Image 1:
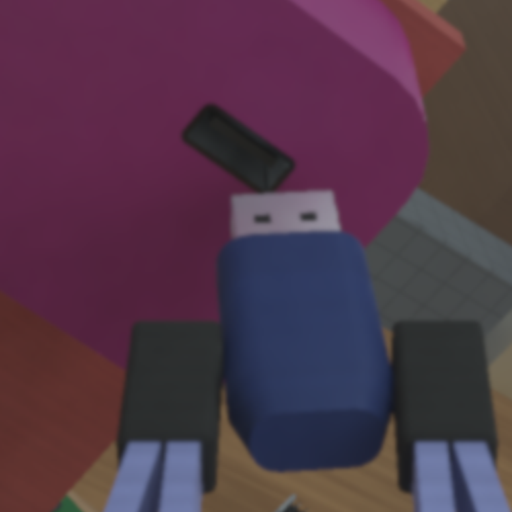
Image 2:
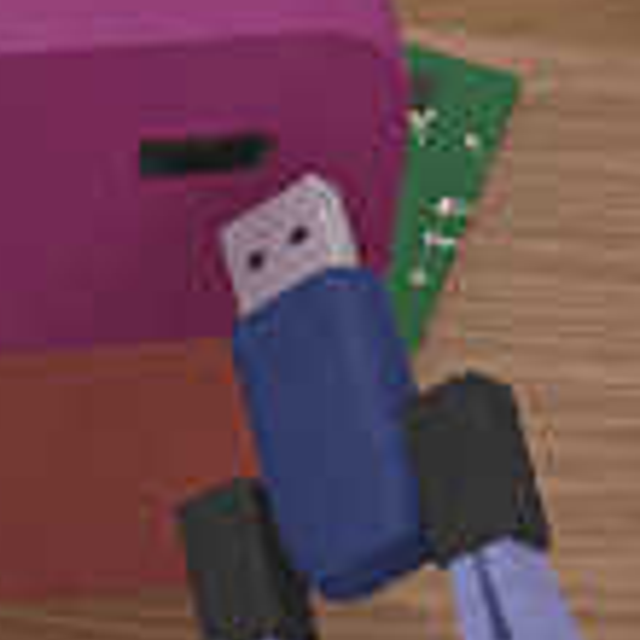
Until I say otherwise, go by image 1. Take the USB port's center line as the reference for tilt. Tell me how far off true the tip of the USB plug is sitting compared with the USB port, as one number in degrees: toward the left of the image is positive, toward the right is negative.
4.0°

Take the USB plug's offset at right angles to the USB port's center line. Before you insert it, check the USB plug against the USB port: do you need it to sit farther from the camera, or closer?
Closer

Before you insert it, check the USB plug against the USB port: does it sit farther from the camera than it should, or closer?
Farther

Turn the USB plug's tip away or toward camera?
away

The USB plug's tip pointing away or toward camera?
toward

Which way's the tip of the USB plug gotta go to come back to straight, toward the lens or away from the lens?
Away

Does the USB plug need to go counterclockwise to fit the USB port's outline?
No

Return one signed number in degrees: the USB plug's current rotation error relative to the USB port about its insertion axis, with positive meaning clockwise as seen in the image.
-38.8

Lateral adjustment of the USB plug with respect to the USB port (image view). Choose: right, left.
Left
